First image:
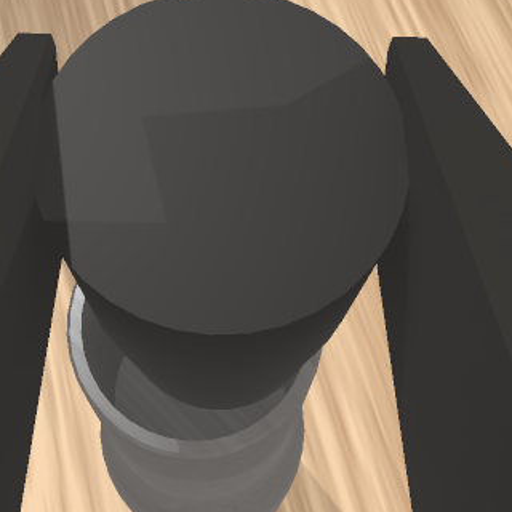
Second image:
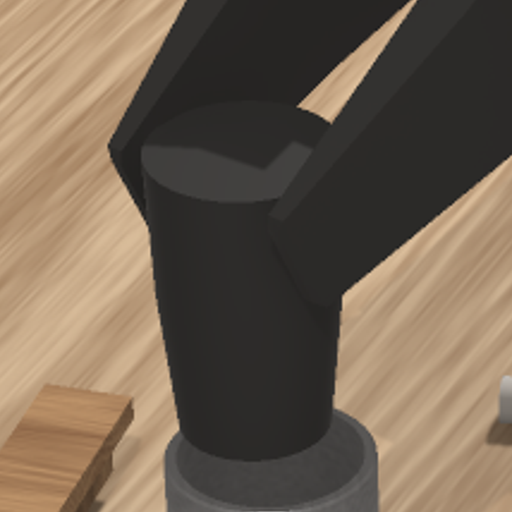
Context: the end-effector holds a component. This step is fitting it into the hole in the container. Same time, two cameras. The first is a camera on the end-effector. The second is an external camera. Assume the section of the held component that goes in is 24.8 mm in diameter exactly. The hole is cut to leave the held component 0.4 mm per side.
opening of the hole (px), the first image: (194, 318)
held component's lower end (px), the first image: (218, 308)
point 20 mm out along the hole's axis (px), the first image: (190, 261)
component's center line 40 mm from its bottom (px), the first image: (219, 151)
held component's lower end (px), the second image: (255, 418)
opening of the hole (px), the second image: (270, 454)
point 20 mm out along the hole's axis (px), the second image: (264, 327)
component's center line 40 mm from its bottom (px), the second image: (243, 159)
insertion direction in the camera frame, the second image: [0.03, 0.82, 0.57]
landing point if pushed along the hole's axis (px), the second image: (256, 447)
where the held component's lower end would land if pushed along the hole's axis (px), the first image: (217, 320)
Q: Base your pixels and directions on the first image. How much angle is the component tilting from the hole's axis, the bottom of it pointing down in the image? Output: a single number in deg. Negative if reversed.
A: 0
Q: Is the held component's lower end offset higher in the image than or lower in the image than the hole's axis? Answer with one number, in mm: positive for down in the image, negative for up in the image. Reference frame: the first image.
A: 0.2
